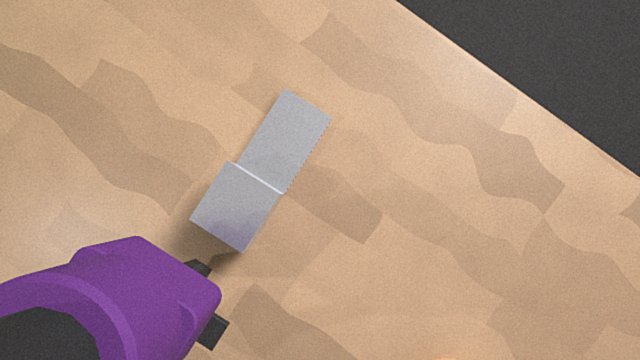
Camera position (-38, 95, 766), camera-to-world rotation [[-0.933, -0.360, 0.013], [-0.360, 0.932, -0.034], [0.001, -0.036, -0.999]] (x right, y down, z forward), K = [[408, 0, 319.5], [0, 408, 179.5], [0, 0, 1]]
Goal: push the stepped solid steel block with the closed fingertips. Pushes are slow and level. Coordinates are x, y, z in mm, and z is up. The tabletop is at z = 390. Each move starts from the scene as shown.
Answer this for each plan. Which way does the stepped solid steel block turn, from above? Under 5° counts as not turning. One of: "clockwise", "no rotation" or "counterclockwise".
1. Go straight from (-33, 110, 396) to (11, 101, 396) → counterclockwise
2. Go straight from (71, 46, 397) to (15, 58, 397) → clockwise
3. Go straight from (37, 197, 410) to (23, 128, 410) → no rotation
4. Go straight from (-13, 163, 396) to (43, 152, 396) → clockwise
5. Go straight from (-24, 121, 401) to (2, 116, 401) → no rotation
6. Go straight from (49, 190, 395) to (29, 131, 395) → no rotation
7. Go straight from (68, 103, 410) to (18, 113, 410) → no rotation
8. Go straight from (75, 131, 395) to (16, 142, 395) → counterclockwise
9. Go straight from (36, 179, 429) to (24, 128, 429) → no rotation
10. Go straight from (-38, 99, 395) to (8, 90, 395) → counterclockwise
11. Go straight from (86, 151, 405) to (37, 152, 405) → counterclockwise
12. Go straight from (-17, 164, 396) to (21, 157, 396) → clockwise
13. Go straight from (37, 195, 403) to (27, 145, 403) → no rotation
